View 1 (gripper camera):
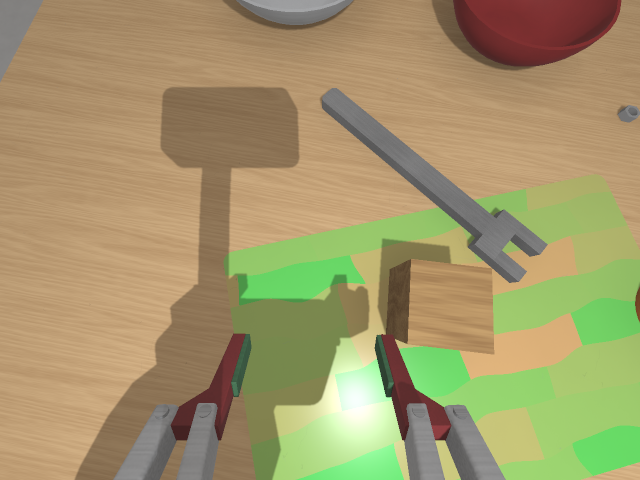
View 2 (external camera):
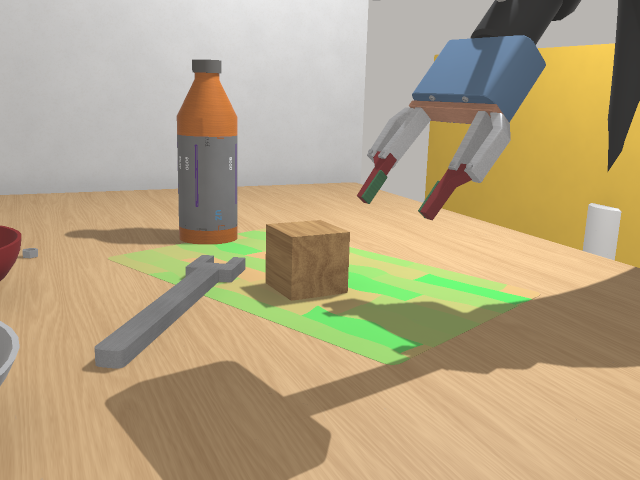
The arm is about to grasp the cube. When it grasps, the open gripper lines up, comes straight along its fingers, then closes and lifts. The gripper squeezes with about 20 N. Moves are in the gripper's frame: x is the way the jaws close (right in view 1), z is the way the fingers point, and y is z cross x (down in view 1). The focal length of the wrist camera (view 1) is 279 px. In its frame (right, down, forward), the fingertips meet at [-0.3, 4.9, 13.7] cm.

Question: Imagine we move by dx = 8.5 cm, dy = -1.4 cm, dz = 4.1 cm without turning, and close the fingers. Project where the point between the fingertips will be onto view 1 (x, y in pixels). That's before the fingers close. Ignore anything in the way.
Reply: [454, 272]

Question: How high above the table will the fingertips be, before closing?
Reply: 5.9 cm

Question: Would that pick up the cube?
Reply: No.
